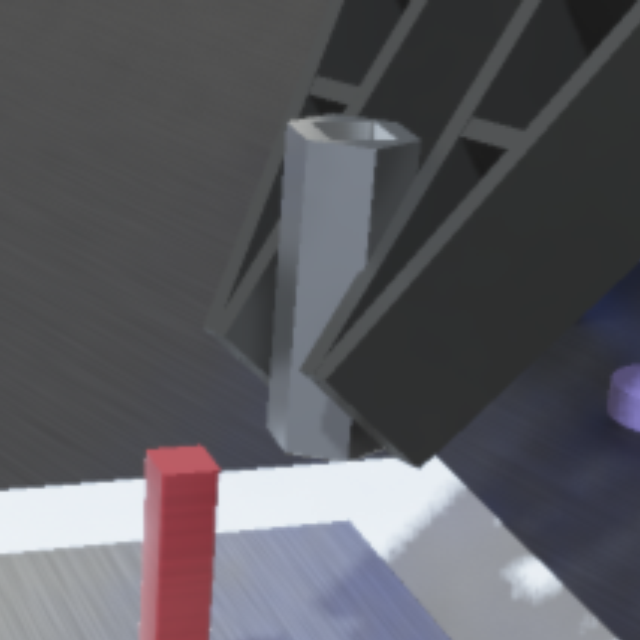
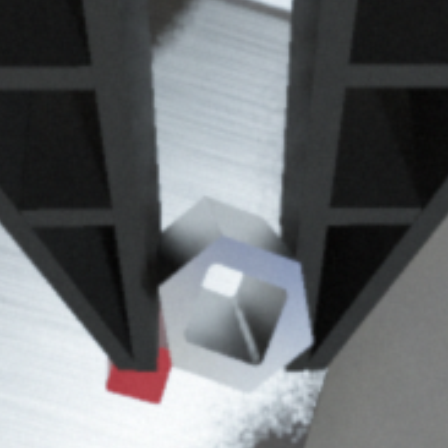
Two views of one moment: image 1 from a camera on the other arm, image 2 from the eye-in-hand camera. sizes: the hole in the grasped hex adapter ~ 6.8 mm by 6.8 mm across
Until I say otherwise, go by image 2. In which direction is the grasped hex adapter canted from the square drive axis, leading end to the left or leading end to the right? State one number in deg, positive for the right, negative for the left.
+1
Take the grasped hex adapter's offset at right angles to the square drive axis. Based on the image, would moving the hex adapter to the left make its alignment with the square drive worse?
No
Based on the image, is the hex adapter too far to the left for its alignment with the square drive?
No
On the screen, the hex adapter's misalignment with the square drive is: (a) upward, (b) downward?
(a) upward
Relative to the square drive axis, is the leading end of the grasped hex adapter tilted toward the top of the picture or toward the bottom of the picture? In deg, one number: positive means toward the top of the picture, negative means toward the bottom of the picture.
0
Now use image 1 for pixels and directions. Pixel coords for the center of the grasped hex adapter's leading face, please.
[327, 439]
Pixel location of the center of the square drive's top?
[182, 459]
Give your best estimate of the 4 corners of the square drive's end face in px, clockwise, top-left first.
[144, 449], [202, 445], [221, 470], [162, 475]
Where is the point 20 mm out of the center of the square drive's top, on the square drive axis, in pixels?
[191, 275]
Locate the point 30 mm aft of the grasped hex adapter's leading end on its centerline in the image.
[351, 152]
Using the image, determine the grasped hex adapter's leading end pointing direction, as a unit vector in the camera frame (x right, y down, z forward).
[-0.08, 0.85, 0.53]
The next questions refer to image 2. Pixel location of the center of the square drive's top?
[140, 371]
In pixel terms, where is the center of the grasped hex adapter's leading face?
[214, 257]
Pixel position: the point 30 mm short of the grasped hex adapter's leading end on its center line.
[234, 310]
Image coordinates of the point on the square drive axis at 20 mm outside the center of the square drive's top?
[143, 423]
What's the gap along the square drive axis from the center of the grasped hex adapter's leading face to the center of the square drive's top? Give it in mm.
3 mm
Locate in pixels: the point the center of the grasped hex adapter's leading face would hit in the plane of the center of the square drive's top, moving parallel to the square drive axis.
[213, 253]
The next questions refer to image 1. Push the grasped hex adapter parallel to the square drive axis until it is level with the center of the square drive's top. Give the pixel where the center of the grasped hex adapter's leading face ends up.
[324, 464]
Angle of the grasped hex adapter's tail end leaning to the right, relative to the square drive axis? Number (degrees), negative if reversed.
0
